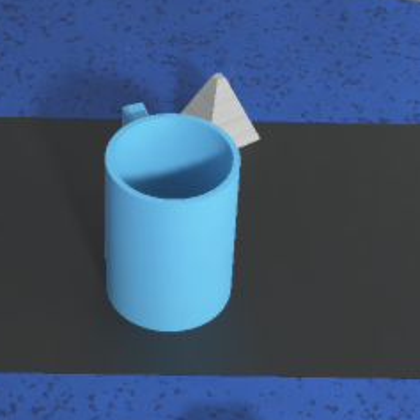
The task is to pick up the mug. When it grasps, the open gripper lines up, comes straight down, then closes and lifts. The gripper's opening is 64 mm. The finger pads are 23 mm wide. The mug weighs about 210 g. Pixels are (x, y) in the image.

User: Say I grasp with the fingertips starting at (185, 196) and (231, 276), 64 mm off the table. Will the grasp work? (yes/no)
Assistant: yes
